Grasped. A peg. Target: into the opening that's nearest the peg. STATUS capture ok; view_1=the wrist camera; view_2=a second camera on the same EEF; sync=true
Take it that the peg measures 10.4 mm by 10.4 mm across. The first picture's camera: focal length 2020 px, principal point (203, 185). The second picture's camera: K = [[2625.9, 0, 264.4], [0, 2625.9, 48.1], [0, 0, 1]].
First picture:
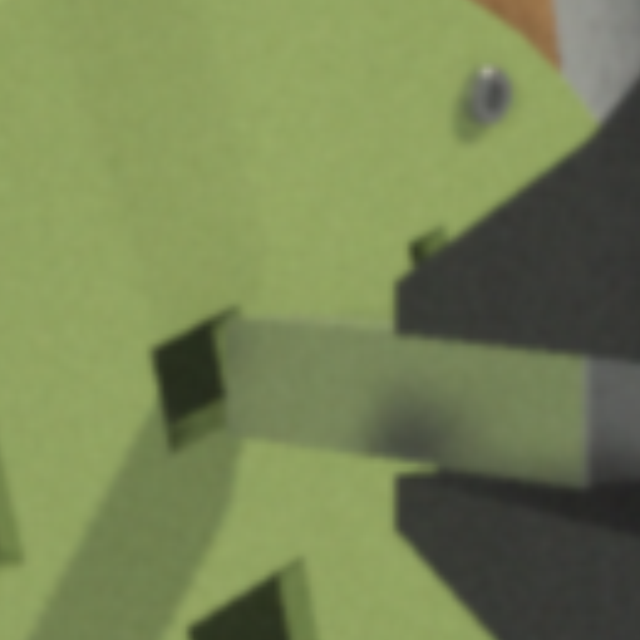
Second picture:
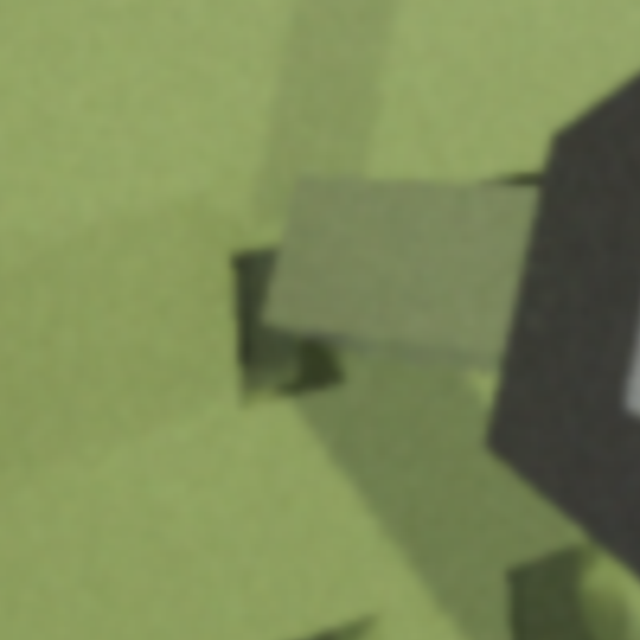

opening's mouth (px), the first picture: (205, 378)
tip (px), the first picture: (269, 373)
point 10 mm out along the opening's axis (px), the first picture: (279, 405)
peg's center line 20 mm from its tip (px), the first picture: (421, 389)
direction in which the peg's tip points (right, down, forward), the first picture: [-0.59, 0.01, 0.80]
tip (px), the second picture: (334, 267)
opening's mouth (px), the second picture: (289, 320)
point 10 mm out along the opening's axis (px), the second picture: (398, 325)
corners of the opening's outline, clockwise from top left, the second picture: (230, 253), (334, 234), (345, 384), (241, 409)
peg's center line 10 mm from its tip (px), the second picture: (428, 275)
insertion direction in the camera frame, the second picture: [-0.73, 0.03, 0.69]
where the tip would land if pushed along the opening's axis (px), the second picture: (285, 265)
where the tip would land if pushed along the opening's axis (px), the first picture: (236, 362)
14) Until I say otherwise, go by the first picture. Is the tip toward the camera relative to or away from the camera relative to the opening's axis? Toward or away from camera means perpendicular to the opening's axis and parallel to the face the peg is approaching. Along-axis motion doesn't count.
away
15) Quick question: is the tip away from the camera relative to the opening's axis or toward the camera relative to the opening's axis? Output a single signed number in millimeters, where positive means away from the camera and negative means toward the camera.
3.0
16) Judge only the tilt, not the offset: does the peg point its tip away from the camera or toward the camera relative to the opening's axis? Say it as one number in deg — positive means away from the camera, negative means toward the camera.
7
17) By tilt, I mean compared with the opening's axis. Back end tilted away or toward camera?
toward
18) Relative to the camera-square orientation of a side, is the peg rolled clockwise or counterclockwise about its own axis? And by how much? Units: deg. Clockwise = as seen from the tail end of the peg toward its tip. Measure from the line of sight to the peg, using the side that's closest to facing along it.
7° counterclockwise
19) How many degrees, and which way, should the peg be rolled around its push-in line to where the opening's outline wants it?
21° counterclockwise.
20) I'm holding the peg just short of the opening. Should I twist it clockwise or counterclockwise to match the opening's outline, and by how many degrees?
Counterclockwise, 21 degrees.
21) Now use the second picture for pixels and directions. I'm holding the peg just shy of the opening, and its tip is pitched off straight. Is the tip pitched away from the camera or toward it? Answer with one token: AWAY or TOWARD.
AWAY
